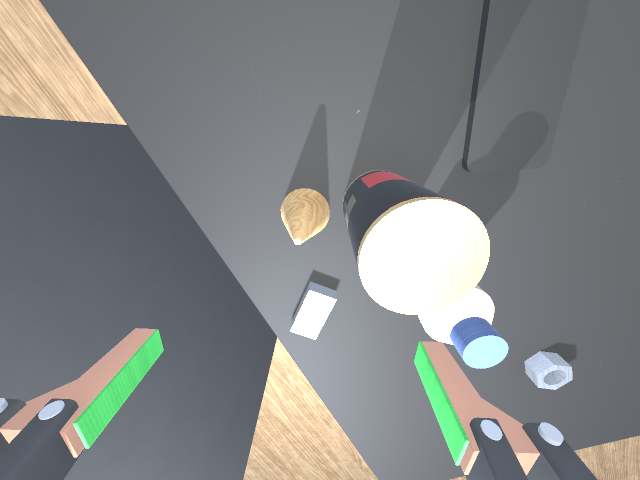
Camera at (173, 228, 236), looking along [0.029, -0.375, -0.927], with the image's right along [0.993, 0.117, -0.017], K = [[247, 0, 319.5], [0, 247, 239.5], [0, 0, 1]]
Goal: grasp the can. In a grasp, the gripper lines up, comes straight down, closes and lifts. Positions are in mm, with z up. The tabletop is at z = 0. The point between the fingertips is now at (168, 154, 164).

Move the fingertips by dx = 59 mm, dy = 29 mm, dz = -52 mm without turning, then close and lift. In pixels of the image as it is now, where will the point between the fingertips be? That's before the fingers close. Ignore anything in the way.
(413, 243)

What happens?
It's held firmly, and lifts cleanly.
